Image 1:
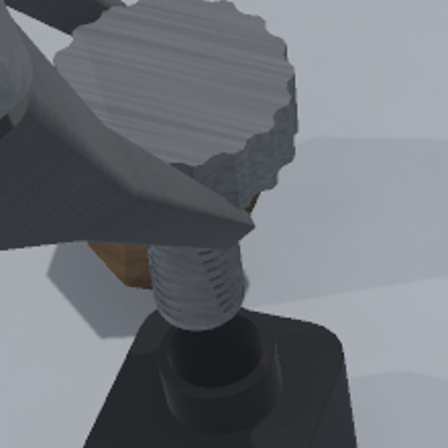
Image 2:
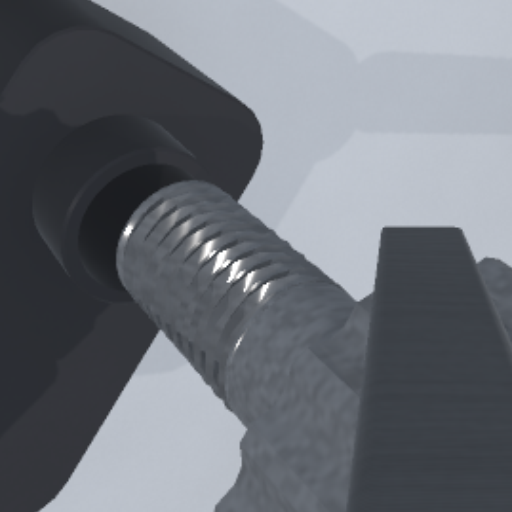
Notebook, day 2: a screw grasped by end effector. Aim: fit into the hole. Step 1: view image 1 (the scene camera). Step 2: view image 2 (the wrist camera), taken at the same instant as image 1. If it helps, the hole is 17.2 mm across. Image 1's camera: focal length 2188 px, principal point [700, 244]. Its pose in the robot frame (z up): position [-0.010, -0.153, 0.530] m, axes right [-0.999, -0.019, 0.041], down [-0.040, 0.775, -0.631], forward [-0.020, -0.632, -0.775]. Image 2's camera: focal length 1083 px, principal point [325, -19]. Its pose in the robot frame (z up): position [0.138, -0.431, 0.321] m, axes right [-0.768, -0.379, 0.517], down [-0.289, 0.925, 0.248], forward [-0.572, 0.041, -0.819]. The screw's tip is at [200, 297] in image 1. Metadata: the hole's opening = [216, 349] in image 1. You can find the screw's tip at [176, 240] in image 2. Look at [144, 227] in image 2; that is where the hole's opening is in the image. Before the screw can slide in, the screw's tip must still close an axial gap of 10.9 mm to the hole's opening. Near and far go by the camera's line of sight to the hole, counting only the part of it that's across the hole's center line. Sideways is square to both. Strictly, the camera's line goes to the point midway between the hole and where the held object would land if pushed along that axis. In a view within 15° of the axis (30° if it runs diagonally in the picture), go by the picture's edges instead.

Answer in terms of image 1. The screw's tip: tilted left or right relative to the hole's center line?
Left

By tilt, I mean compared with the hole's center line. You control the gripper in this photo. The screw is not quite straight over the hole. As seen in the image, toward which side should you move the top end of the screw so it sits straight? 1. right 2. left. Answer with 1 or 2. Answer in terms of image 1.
2

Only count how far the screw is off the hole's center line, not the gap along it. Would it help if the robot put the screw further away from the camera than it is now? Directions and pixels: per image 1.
No

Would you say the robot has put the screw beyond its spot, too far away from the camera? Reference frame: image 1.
Yes
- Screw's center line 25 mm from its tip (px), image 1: [188, 207]
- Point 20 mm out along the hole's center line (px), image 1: [201, 281]
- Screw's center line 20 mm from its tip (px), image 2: [267, 328]
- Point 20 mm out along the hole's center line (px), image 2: [214, 307]
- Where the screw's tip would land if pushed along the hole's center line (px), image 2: [140, 201]
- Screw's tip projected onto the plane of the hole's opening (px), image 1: [208, 334]
